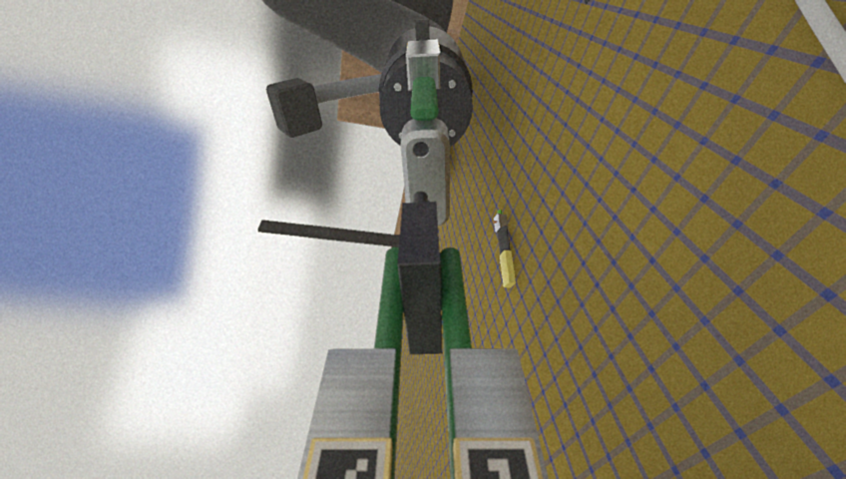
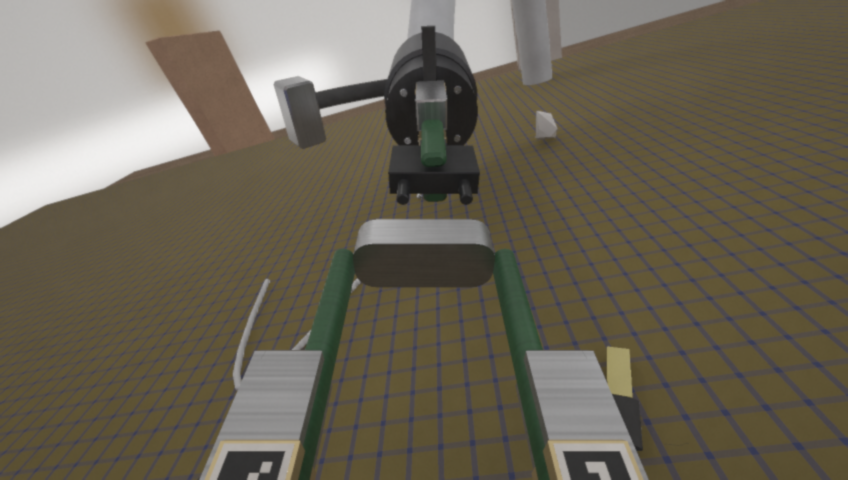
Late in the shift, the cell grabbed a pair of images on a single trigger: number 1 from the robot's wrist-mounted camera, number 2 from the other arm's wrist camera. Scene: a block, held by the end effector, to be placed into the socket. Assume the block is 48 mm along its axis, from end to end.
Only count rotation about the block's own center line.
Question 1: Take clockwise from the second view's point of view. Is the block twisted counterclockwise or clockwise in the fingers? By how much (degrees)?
Clockwise, 3 degrees

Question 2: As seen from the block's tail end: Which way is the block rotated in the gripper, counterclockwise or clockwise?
Counterclockwise
